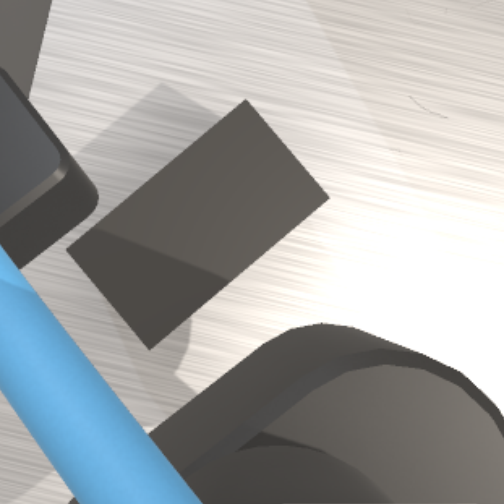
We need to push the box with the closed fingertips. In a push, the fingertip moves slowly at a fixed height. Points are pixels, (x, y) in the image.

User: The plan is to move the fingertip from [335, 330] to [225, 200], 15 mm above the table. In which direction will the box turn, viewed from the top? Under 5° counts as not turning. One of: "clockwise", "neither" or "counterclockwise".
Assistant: counterclockwise
